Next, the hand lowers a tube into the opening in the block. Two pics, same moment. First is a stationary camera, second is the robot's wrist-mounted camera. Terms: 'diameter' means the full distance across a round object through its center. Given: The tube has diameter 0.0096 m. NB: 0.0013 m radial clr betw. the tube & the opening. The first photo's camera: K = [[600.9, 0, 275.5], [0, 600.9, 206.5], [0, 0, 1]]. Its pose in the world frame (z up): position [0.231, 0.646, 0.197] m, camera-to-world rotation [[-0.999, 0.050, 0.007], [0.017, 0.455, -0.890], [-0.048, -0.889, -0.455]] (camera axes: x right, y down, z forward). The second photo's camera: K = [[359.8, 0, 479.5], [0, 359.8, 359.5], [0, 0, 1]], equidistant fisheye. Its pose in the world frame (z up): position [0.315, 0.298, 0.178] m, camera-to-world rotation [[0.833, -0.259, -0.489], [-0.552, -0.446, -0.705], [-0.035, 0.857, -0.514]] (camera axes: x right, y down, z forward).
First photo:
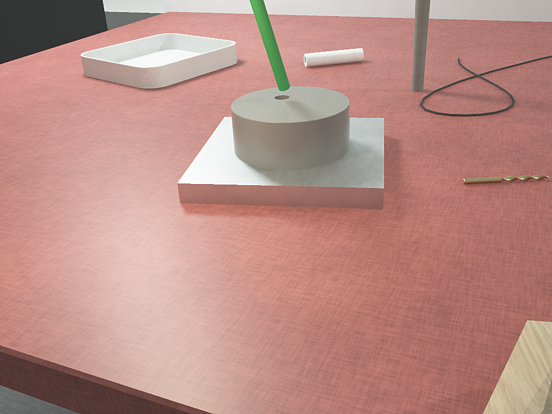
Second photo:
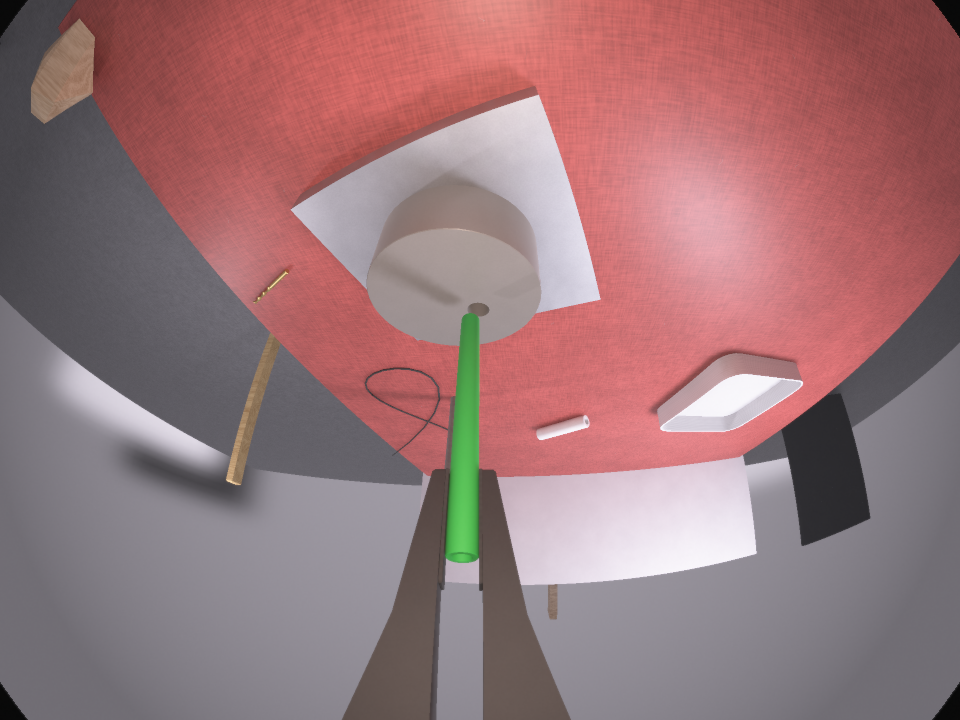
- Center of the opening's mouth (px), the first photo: (282, 97)
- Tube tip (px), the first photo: (284, 87)
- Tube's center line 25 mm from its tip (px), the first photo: (275, 60)
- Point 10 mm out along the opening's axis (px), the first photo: (281, 85)
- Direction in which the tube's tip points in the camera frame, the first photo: [0.27, 0.68, 0.68]
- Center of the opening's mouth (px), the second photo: (478, 309)
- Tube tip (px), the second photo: (470, 320)
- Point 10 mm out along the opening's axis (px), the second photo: (477, 324)
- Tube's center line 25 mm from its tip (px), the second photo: (469, 348)
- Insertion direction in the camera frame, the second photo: [0.04, -0.86, 0.51]
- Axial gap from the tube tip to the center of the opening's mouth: 9.2 mm
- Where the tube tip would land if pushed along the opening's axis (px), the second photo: (471, 307)
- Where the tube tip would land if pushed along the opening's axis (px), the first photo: (284, 98)
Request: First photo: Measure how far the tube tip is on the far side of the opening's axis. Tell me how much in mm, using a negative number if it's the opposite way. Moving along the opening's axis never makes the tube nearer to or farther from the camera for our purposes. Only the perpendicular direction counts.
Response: -3.6
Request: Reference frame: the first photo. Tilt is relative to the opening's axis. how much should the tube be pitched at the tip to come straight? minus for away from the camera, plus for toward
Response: +17°
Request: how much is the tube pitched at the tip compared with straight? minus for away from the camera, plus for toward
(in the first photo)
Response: -17°
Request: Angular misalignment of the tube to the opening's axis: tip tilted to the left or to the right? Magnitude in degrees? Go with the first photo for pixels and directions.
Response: 13° right
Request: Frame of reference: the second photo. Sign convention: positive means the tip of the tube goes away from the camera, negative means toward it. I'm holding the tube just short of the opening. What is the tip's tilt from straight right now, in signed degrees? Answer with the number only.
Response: 22
